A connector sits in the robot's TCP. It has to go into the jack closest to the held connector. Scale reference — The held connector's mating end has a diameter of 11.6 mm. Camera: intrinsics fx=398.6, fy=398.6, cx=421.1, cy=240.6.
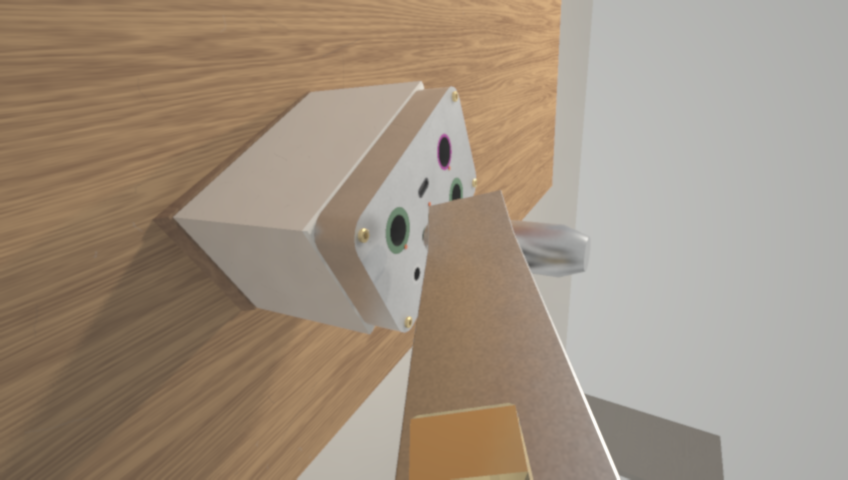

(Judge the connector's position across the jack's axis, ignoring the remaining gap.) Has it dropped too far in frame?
Yes
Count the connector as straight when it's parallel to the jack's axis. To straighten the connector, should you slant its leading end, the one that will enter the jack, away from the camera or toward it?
toward
